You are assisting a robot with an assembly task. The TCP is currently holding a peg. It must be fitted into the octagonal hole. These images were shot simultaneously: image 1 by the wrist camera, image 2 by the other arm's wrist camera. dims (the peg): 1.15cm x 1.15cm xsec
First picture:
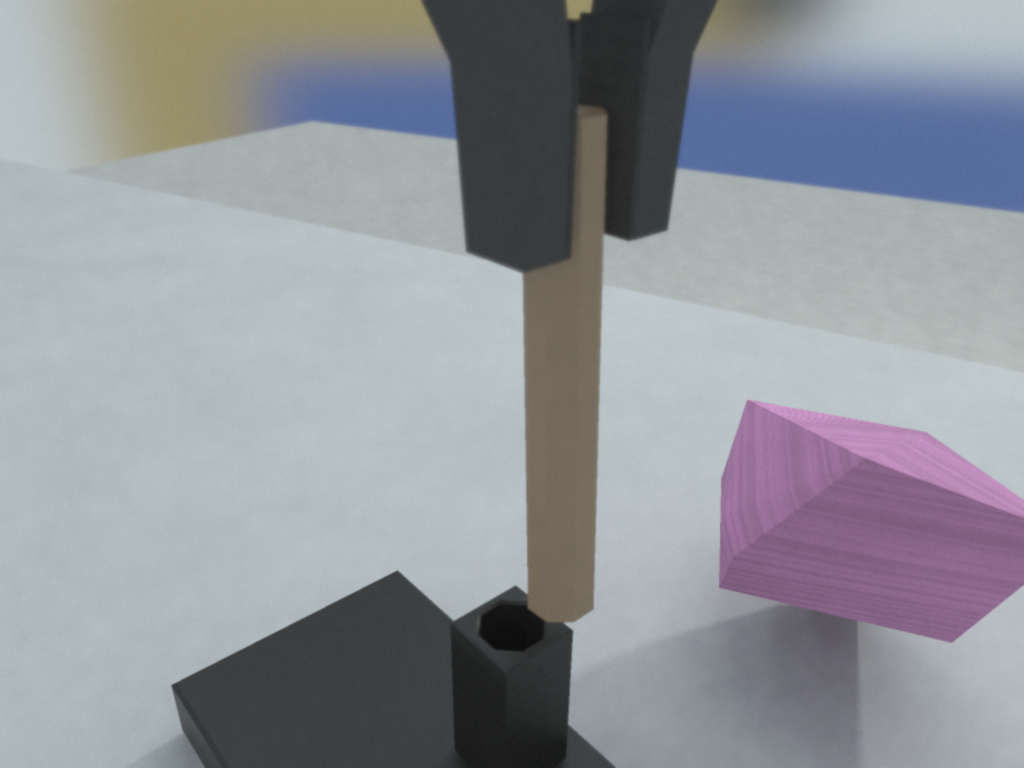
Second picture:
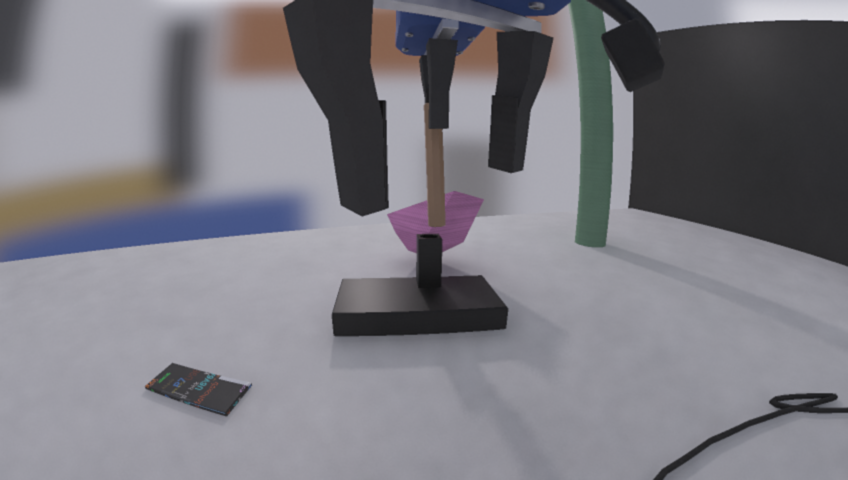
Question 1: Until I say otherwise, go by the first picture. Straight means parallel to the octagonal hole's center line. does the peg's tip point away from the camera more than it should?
no

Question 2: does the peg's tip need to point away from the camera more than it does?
yes

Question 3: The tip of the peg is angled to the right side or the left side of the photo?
It is angled to the right side.

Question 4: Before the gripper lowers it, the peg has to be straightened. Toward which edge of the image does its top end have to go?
Right
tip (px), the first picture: (560, 601)
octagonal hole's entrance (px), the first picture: (511, 624)
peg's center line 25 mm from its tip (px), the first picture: (561, 481)
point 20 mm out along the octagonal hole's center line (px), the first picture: (512, 536)
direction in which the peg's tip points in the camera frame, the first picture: [0.02, 0.91, 0.42]
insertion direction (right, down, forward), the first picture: [-0.01, 0.89, 0.45]
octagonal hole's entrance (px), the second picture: (429, 236)
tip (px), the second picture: (436, 225)
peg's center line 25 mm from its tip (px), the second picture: (435, 189)
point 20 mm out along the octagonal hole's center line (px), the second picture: (429, 206)
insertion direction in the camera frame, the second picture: [-0.01, 0.97, 0.25]
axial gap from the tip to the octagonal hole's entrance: 6.0 mm
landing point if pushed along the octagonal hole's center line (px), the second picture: (436, 233)
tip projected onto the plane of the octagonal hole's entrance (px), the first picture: (559, 626)
